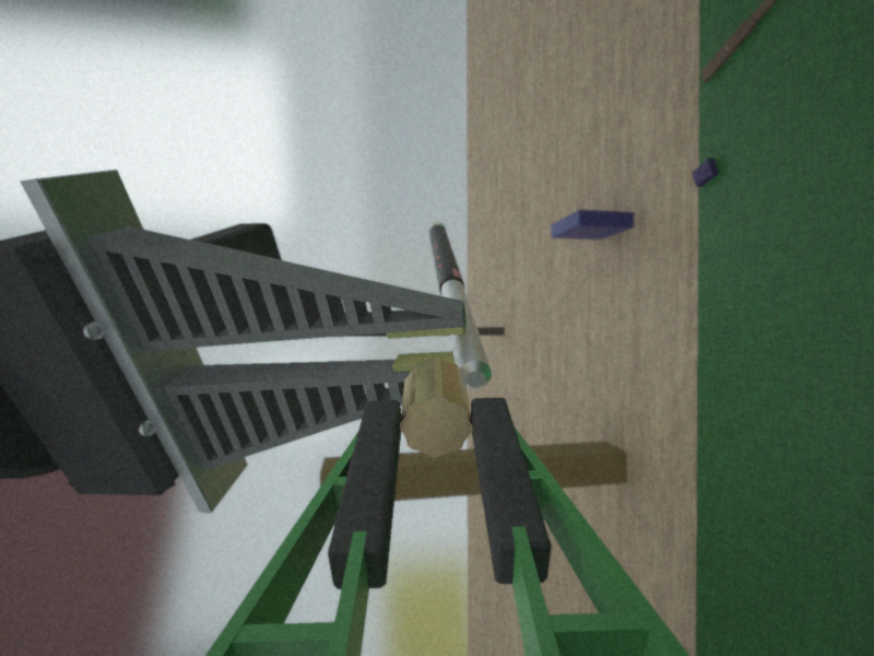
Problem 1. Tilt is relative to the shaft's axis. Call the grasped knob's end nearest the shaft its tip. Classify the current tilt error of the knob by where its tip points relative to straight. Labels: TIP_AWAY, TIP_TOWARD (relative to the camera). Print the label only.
TIP_AWAY
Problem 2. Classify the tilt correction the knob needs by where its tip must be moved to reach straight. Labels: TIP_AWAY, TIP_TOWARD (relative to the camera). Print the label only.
TIP_TOWARD
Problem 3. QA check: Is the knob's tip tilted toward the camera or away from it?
The tip is tilted 4° away from the camera.
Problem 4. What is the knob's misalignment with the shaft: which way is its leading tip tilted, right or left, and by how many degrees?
Right, 2 degrees
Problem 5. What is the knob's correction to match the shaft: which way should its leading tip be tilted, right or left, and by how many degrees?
Left, 2 degrees
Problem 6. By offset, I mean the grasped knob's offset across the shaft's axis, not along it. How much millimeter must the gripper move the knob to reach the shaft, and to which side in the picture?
9.6 mm to the right
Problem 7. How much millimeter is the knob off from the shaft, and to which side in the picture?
9.6 mm to the left
